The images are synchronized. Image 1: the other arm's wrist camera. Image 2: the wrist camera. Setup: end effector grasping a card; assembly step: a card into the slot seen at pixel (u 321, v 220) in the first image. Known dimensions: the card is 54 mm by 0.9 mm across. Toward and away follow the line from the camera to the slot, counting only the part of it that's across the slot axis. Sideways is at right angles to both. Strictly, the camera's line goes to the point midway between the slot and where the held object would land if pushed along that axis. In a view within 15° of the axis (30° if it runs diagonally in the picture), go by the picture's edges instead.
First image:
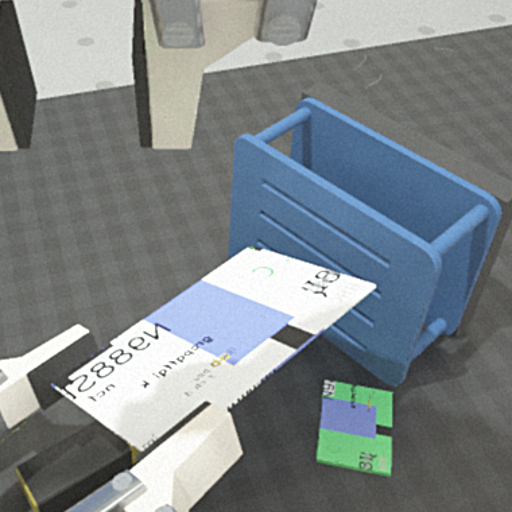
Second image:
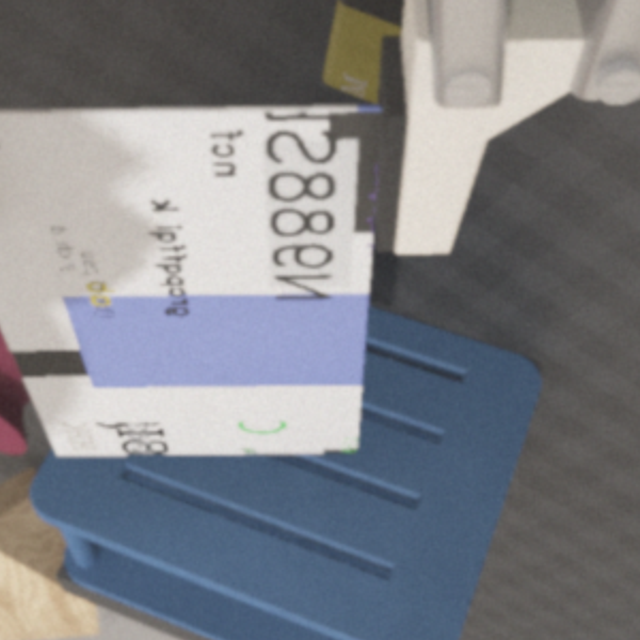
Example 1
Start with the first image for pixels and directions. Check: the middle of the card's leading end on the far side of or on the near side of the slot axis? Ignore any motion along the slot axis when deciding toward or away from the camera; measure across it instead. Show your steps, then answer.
The first image: tip at (308, 264), slot at (321, 220)
The second image: tip at (206, 452), slot at (253, 519)
Let g be the gap along the axis, d the offset away from the first image's camera, and s the offset downward in the first image
s ≈ 9.2 mm
In the first image it looks 11.9 mm out along the axis: 0.79 g + 0.61 d - 0.01 s = 11.9
In the second image it looks -6.9 mm across the axis (right is positive): 0.86 d - 0.51 s = -6.9
Solving: g = 17.2 mm, d = -2.6 mm
=> Near side
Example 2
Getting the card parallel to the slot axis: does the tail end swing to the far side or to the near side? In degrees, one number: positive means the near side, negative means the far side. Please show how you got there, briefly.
Tip at (308, 264)
50 mm back along its center line: (197, 348)
If it were straight, that would be at (197, 348)
The difference has a component of 0.0 px to the far side
At about 1.42 px/mm, that's 0.0 / 1.42 = 0.0 mm
Its tail end leans asin(0.0 / 50) = 0° that way
=> 0
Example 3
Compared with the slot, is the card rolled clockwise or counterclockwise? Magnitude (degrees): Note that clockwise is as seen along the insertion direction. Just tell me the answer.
22 deg counterclockwise
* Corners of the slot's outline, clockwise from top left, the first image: (264, 180), (387, 261), (386, 265), (263, 184)
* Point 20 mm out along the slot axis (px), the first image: (282, 248)
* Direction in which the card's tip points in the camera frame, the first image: [0.74, -0.45, 0.50]
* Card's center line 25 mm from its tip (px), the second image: (194, 382)
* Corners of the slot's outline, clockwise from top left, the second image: (128, 467), (389, 566), (385, 575), (123, 476)
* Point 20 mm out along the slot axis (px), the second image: (247, 474)
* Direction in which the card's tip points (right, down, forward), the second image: [0.01, 0.55, 0.84]
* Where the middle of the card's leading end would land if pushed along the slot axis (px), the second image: (214, 492)
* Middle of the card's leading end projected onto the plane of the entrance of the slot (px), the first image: (342, 239)
